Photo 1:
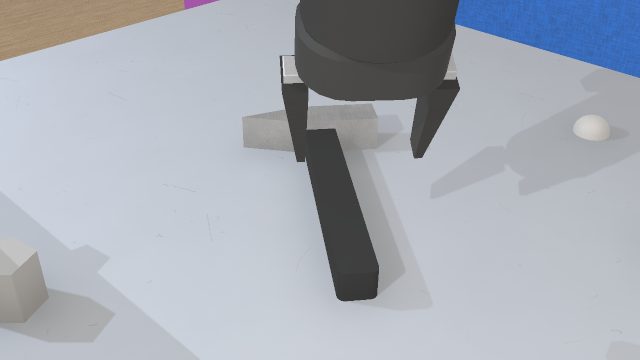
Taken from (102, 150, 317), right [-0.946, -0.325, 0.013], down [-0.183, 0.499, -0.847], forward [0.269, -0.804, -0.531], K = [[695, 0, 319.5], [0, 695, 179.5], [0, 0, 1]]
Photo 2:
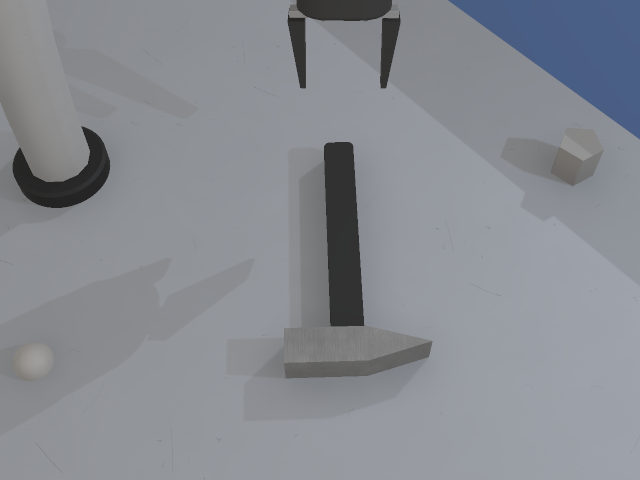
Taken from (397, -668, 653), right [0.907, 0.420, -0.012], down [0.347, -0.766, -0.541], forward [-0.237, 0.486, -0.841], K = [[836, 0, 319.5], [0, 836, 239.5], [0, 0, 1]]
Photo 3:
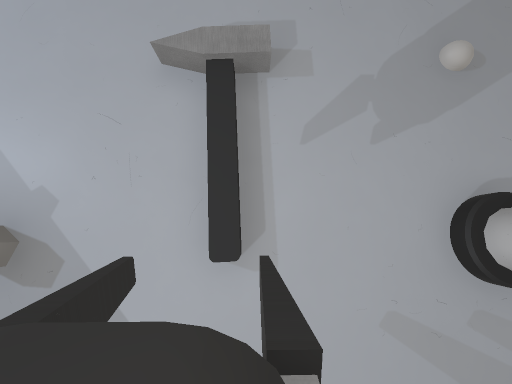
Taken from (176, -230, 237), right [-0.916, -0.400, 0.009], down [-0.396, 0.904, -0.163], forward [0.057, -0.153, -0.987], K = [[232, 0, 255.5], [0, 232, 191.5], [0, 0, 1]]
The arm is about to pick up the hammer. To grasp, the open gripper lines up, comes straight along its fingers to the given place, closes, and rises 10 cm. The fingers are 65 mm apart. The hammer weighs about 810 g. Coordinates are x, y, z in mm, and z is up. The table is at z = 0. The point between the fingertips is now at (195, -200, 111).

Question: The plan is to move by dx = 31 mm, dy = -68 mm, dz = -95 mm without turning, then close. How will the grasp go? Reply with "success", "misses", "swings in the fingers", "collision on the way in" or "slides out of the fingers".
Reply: swings in the fingers

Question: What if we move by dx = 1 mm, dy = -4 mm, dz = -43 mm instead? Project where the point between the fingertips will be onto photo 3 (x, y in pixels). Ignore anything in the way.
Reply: (212, 252)

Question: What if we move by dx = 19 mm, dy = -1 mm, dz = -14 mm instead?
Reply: (175, 250)
